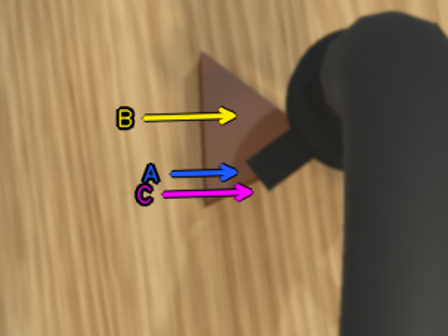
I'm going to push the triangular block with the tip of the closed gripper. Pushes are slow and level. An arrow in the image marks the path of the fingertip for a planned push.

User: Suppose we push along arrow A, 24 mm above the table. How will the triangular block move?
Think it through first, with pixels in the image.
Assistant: The push goes from (172, 174) to (234, 172).
In the image, it goes mostly right.
The center of mass is at (241, 135).
The push's line passes below the center of mass.
Pushing right, below the center of mass, turns it counterclockwise.
Answer: It slides, and turns counterclockwise by about 25° (seen from above).
